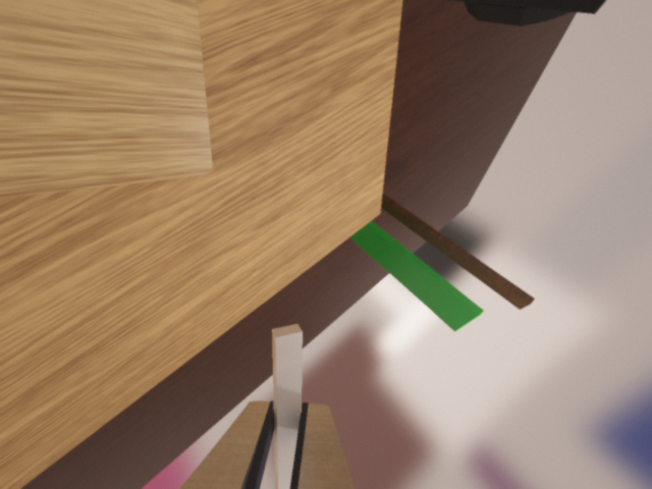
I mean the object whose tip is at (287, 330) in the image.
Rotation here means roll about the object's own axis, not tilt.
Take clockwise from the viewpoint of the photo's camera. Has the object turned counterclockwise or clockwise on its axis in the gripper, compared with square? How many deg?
Counterclockwise, 26.4 degrees
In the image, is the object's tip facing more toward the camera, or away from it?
Toward
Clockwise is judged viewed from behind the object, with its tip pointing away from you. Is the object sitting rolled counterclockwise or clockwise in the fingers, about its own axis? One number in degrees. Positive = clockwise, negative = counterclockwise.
26.4
